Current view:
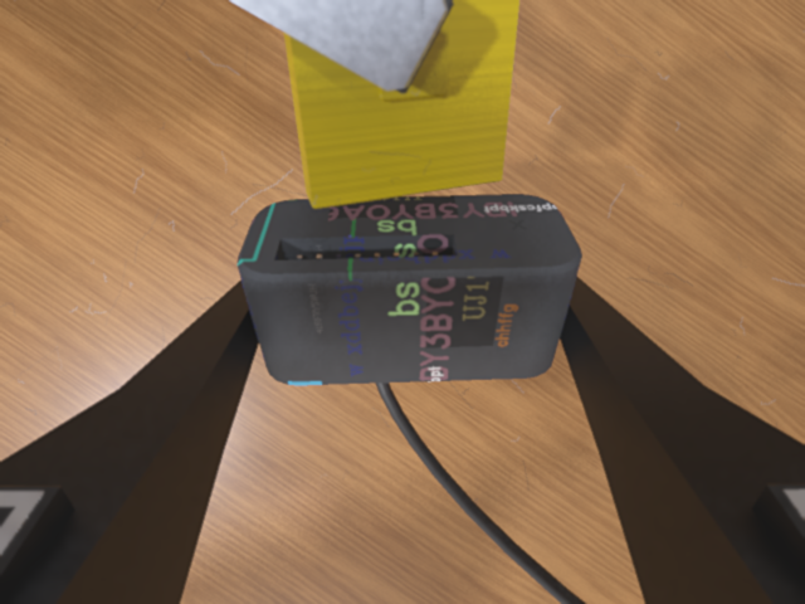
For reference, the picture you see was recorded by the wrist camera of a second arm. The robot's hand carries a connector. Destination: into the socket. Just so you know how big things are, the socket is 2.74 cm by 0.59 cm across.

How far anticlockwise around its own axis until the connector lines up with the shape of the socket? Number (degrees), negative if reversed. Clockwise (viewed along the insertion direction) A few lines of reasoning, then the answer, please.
Across its leading end, its midline runs from (309, 202) to (493, 175)
Matched to the socket, that would run from (309, 191) to (502, 185)
So it's rolled about 17° anticlockwise
=> -17
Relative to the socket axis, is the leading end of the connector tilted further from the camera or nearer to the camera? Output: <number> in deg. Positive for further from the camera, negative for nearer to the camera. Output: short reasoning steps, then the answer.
If it were straight, the connector would be seen about 63° from end-on
It's seen about 69° from end-on
Its back end leans 69 - 63 = 6° further from the camera, so its leading end points nearer to the camera
=> -6
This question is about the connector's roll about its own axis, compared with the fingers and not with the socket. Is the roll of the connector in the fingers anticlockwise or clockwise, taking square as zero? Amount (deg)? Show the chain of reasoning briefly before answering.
Across its leading end, its midline runs from (309, 202) to (493, 175)
Square in the fingers, that would run from (314, 182) to (504, 194)
So it's rolled about 31° anticlockwise
=> Anticlockwise, 31°
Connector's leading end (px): (405, 188)
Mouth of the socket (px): (366, 247)
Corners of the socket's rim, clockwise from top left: (280, 238), (453, 234), (458, 255), (274, 260)
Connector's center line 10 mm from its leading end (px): (404, 113)
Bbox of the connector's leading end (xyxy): [306, 169, 502, 210]
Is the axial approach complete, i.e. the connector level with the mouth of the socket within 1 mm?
No
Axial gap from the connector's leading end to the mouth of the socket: 9.9 mm
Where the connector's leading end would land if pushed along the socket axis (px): (406, 247)
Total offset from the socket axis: 6.0 mm
